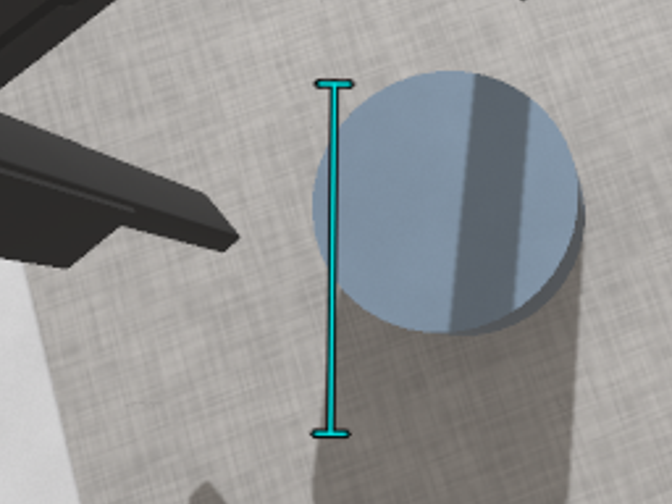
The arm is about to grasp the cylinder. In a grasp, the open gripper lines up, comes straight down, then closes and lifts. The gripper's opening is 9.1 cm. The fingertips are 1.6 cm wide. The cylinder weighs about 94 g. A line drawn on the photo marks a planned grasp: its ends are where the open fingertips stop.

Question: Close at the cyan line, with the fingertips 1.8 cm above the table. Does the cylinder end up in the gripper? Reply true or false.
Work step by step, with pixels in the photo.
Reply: Open fingertips: (334, 83) and (330, 433)
Way in: clear.
The fingers overlap it by 1.3 cm from their tips.
They meet a corner or a slope.
That's too steep for friction to hold.
Answer: false
